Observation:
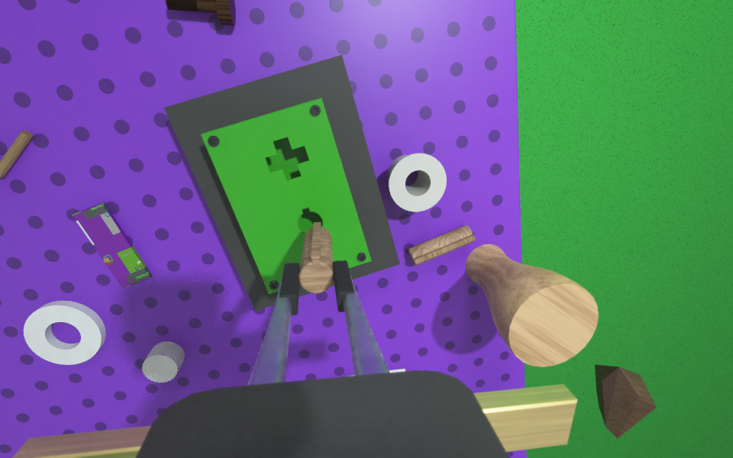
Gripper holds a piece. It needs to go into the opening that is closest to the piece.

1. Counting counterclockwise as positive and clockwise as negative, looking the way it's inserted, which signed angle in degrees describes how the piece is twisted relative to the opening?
-16°

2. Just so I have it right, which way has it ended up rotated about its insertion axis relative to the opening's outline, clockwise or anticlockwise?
Clockwise

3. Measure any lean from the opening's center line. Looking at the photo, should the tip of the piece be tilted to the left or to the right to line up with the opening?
To the left.

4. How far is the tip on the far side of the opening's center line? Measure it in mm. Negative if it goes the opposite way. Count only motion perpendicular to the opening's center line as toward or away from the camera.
-0.6
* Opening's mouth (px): (310, 223)
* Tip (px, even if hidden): (317, 238)
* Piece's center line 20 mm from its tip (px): (317, 252)
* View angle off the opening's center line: 18°
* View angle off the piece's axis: 20°
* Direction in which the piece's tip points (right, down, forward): [-0.11, -0.31, 0.94]
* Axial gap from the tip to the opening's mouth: 29.1 mm
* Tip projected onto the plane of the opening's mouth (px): (316, 222)
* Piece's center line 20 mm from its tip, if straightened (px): (318, 252)
